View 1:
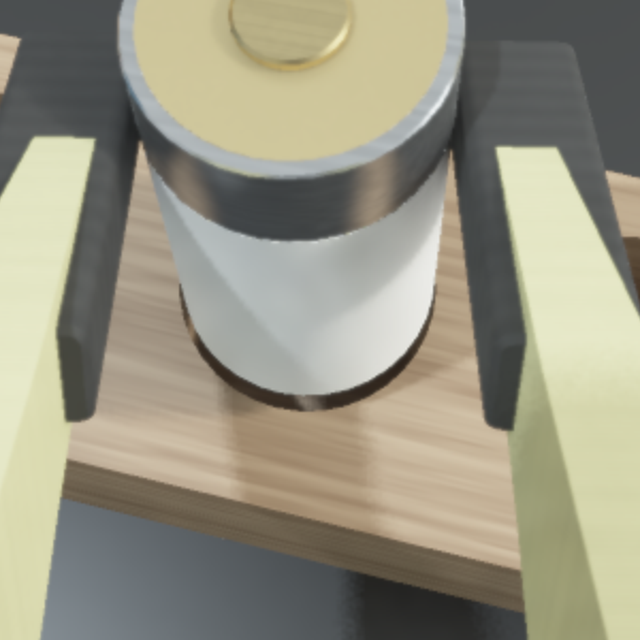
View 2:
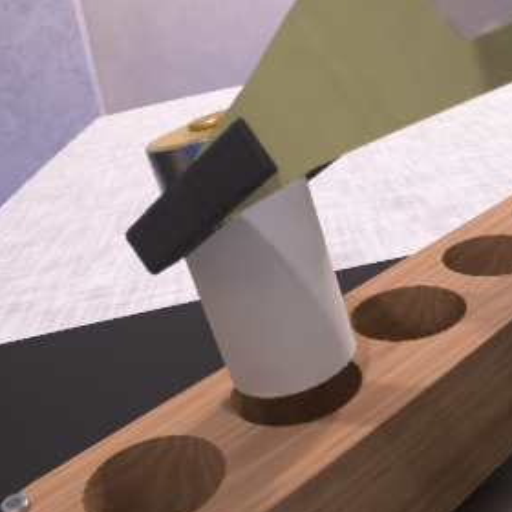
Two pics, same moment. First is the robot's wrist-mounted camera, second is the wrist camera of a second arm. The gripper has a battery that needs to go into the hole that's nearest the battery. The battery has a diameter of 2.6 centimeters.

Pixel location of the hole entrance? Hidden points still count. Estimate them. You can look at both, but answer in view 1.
[307, 283]

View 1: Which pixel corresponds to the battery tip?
[308, 275]

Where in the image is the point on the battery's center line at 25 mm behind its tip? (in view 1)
[301, 168]

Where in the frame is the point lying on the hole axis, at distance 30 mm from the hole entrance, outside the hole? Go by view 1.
[313, 187]

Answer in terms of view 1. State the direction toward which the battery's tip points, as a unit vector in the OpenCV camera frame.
[0.02, 0.48, 0.88]

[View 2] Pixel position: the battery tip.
[293, 361]

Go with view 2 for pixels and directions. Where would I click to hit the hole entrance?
[295, 386]

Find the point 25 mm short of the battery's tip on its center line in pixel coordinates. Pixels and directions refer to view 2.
[255, 249]

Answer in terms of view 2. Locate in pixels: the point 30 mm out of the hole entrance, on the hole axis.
[265, 252]

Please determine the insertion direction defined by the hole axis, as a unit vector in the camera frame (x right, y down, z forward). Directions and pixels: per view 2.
[0.16, 0.88, 0.44]

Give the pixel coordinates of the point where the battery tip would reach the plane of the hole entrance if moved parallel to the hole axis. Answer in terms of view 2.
[299, 387]

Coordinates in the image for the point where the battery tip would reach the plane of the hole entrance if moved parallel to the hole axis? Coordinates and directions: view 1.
[307, 292]

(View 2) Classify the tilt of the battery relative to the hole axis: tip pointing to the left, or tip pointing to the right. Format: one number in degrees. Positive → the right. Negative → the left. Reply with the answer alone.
6

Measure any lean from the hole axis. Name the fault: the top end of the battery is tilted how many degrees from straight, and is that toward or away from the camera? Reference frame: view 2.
2 degrees away from the camera

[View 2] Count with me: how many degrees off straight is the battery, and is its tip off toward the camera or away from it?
2 degrees, toward the camera.

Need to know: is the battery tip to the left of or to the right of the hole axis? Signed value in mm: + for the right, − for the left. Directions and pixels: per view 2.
0.7

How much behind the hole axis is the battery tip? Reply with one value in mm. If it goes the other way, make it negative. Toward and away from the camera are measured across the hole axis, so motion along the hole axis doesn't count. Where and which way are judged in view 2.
-0.7

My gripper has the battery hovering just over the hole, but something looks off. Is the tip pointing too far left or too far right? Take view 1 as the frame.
Too far right.

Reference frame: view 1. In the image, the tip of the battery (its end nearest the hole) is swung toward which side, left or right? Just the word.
right

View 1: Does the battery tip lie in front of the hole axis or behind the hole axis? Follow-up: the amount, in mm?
in front, 1.0 mm

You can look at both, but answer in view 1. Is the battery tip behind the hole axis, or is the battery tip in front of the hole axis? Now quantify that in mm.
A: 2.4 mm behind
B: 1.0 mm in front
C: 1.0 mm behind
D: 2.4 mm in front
B
